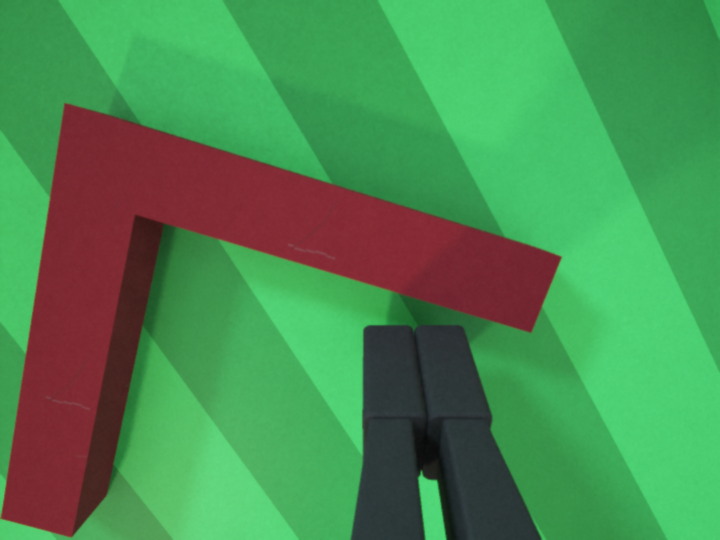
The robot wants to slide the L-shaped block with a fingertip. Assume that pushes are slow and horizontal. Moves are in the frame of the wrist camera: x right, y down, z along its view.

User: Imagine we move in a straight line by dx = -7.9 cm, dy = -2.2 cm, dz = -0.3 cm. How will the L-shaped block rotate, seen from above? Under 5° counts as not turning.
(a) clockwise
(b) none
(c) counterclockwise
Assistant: b

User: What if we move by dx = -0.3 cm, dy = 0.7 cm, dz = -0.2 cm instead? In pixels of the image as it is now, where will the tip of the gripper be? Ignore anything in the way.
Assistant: [400, 388]

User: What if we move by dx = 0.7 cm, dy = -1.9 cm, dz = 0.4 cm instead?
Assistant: [441, 268]

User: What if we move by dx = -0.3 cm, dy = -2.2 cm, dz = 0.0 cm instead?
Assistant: [398, 255]
